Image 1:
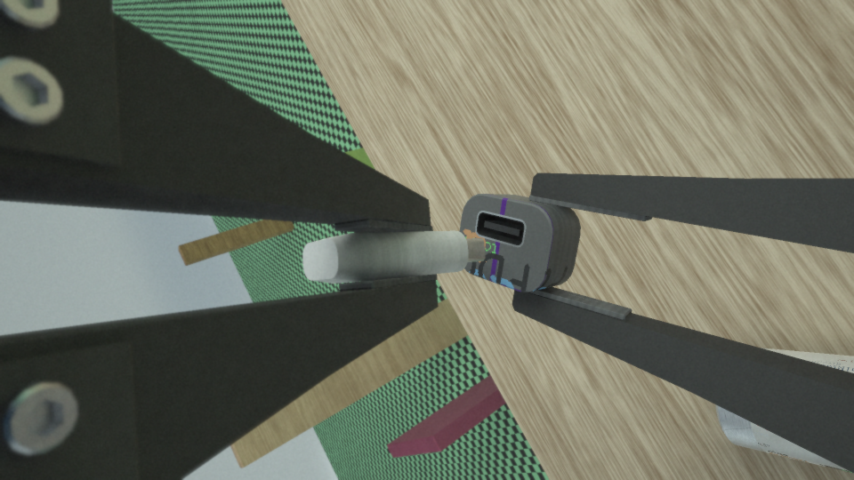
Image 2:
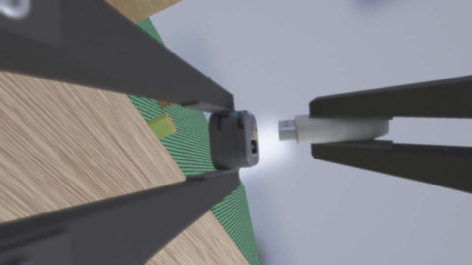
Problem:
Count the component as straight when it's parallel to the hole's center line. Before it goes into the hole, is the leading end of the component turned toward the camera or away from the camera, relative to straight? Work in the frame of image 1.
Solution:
toward
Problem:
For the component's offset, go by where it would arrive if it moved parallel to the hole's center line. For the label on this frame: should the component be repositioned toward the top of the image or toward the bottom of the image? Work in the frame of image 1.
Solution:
Top
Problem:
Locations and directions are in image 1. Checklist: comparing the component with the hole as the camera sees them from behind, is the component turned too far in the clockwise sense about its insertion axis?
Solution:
No
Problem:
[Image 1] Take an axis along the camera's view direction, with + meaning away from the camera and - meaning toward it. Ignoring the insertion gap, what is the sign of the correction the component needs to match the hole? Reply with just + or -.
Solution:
-
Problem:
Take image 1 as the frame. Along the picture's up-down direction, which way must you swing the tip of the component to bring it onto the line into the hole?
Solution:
Upward
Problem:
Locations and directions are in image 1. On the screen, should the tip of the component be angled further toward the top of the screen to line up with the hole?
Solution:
Yes
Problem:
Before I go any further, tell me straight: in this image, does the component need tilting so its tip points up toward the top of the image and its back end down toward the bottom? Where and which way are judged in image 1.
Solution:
Yes
